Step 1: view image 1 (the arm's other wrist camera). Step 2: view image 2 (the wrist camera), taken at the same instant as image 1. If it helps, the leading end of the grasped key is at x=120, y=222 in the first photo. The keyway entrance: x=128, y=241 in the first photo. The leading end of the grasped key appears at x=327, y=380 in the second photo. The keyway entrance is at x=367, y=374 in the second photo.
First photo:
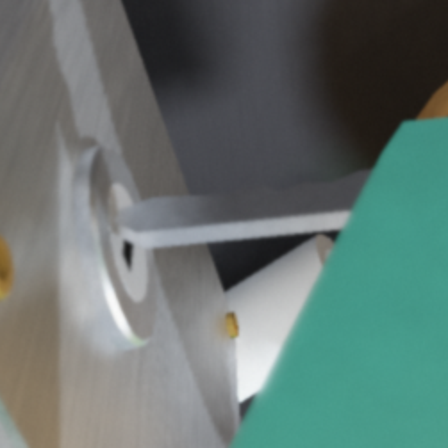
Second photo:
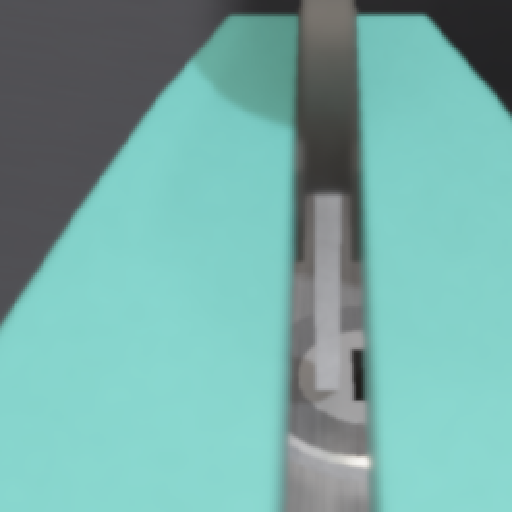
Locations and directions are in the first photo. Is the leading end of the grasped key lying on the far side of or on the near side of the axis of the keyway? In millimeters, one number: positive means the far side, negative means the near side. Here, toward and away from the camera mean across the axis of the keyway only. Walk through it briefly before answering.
The first photo: tip at x=120, y=222, keyway at x=128, y=241
The second photo: tip at x=327, y=380, keyway at x=367, y=374
Let g be the gap along the axis, d the offset away from the first photo's camera, and s the offset downward in the first photo
s ≈ -2.1 mm
In the first photo it looks -0.4 mm out along the axis: 0.97 g + 0.24 d = -0.4
In the second photo it looks -3.4 mm across the axis (right is positive): 0.55 d + 0.84 s = -3.4
Solving: g = 0.3 mm, d = -3.0 mm
Answer: -3.0

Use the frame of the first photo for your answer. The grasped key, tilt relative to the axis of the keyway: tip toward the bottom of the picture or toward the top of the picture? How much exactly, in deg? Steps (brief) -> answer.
Tip at x=120, y=222
20 mm back along its center line: x=318, y=201
If it were straight, that would be at x=319, y=168
The difference has a component of 31.8 px toward the bottom of the picture
At about 10.0 px/mm, that's 31.8 / 10.0 = 3.2 mm
Its back end leans asin(3.2 / 20) = 9° that way, so its tip points toward the top of the picture
Answer: Up, 9°

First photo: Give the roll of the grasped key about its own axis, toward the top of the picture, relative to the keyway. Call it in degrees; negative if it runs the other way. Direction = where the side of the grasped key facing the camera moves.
1

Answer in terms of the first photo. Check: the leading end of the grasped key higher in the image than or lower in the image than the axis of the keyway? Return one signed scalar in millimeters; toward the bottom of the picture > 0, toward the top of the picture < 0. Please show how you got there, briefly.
Tip at x=120, y=222, keyway at x=128, y=241
Gap along the axis ≈ 0.4 mm
Pushed straight in, it lands at x=116, y=223
Its miss has a component of 20.7 px toward the top of the picture
Scale that way ≈ 10.01 px/mm
Offset = 20.7 / 10.01 = 2.1 mm
Answer: -2.1

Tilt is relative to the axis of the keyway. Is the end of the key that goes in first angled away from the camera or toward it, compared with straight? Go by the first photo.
away

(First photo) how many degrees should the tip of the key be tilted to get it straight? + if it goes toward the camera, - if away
+13°
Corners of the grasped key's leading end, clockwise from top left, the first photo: x=121, y=208, x=127, y=223, x=120, y=236, x=114, y=220
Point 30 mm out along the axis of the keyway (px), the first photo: x=410, y=163
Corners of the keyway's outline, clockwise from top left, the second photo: x=350, y=348, x=380, y=348, x=385, y=401, x=352, y=401
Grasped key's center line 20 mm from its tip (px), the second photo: x=327, y=210
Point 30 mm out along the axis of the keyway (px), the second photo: x=369, y=53
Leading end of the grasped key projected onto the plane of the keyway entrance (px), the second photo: x=327, y=384

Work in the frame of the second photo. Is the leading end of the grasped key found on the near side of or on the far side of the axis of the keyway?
Near side

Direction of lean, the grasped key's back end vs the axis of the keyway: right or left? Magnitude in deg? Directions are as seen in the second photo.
0°
